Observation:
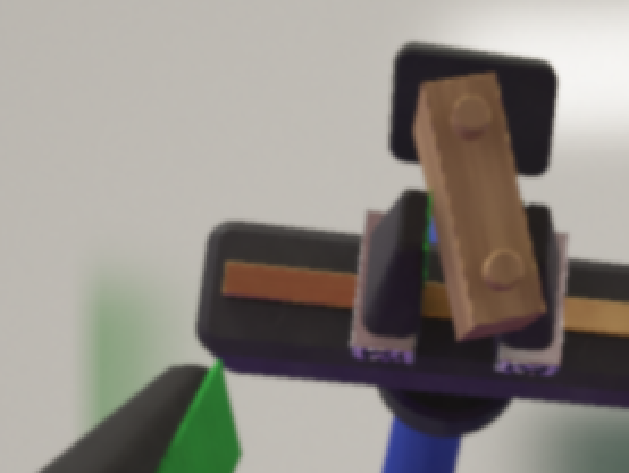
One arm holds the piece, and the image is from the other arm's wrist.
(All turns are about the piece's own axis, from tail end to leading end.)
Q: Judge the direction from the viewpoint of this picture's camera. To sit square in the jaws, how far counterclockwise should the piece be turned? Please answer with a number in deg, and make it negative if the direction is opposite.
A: -17
